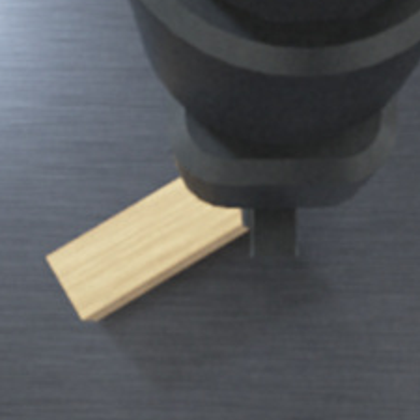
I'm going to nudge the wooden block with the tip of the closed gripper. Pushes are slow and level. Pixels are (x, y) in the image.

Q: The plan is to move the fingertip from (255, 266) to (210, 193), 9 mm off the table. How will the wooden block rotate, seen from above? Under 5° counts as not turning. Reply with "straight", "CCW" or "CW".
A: CCW
